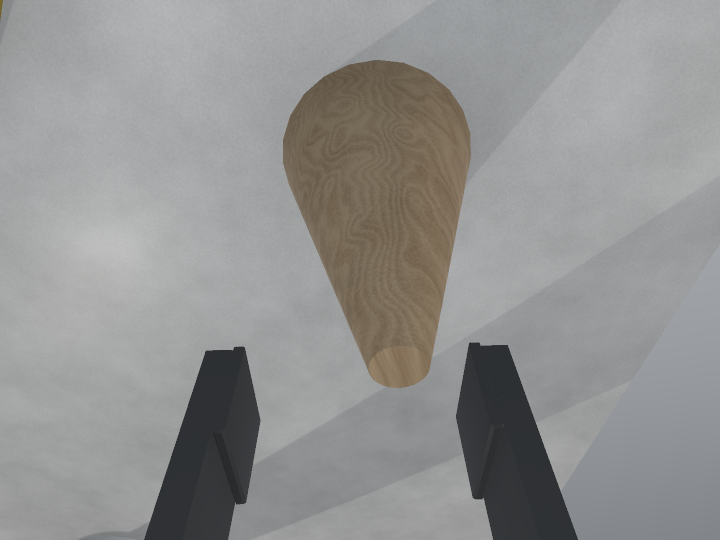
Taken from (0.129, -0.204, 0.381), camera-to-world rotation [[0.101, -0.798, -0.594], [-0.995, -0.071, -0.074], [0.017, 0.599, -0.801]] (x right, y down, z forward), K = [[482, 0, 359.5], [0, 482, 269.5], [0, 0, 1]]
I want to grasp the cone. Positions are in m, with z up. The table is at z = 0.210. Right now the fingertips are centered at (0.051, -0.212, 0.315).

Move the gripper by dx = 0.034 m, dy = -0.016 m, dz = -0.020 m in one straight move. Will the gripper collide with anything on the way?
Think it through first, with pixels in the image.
Path of the gripper's tip: (357, 382) to (451, 197)
Height above the table: 0.105 m to 0.086 m
Nothing is in the way.
Answer: No.

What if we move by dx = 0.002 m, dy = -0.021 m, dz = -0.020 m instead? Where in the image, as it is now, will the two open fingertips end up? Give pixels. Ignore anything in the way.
(353, 317) and (531, 314)

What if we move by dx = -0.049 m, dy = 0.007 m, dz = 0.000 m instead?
(231, 505) and (392, 501)

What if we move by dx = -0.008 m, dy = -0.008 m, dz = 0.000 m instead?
(289, 410) and (487, 406)
